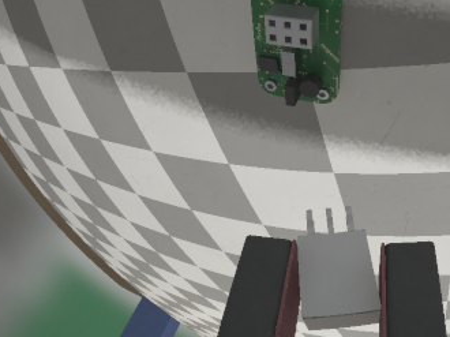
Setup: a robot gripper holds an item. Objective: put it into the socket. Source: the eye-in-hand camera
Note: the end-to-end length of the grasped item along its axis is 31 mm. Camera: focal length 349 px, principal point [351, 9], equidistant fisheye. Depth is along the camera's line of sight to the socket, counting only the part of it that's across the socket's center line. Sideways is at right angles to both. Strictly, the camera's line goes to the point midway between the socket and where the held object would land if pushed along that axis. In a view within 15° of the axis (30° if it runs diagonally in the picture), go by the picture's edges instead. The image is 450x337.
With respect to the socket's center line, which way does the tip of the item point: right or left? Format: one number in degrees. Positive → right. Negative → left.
-16
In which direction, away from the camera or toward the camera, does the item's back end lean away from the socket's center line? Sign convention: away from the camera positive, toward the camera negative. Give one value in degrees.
-7
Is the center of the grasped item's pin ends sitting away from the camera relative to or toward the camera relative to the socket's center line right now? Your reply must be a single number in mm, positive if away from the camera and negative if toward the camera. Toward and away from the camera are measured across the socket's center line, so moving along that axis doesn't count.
23.6
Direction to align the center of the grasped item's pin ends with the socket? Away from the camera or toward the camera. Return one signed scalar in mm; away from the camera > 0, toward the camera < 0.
-23.6
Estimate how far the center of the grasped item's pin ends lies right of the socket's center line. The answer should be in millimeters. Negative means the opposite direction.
31.5
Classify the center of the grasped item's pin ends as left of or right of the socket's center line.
right
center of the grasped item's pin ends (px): [329, 214]
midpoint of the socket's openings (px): [287, 32]
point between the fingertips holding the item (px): [339, 259]
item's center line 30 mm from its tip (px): [342, 318]
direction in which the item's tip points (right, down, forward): [-0.13, -0.39, 0.91]
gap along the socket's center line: 38.6 mm
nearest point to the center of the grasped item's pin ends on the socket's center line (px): [231, 110]
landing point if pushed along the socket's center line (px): [353, 123]
